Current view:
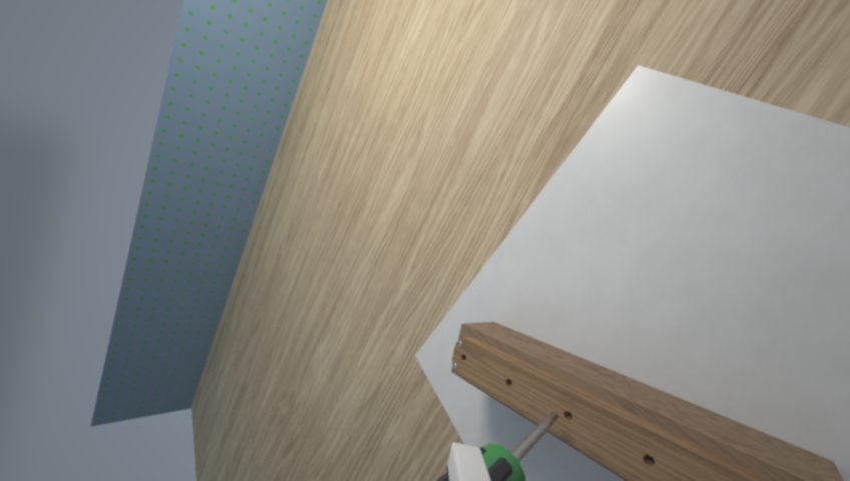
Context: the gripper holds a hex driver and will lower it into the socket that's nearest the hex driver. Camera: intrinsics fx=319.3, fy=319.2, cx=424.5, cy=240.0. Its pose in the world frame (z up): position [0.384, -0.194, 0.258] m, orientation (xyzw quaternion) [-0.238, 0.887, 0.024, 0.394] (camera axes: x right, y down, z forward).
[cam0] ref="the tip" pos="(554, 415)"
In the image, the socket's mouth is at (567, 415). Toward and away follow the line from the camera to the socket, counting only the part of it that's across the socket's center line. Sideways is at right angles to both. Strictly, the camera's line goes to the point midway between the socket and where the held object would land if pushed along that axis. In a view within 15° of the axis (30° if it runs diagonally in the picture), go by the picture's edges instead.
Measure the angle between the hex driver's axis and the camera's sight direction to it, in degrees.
25.8
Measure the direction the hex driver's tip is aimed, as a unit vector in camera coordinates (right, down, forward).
[0.62, 0.11, 0.78]
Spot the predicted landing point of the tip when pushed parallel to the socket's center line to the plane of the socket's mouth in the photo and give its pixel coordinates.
(560, 411)
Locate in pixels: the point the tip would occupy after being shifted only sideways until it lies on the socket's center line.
(562, 418)
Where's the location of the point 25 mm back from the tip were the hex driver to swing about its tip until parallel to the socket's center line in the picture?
(533, 426)
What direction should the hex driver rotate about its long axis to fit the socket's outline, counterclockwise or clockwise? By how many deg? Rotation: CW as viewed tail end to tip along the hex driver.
Hard to tell from this view: probably between 14.0 degrees clockwise and 18.0 degrees counterclockwise. A closer look or another angle would help.
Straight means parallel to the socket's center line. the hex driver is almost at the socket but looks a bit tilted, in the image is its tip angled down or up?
its tip is angled up.
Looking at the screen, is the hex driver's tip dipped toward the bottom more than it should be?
No
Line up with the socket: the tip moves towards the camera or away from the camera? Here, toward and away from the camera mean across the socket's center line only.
towards
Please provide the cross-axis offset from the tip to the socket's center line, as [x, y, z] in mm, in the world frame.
[-4.0, -1.5, 0.0]
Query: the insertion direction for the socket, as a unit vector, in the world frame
[0.00, 0.00, -1.00]
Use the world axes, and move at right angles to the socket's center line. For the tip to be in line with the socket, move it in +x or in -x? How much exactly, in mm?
4 mm -x
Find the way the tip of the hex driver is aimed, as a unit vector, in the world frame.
[0.13, 0.03, -0.99]
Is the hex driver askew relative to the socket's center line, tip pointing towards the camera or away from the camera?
away
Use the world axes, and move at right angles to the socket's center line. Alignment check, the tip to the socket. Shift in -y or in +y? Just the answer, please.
-y
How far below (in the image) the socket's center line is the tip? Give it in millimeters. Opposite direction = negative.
-3
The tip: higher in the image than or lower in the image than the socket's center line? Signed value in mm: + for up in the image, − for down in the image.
3
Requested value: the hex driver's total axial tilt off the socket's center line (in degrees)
7.9
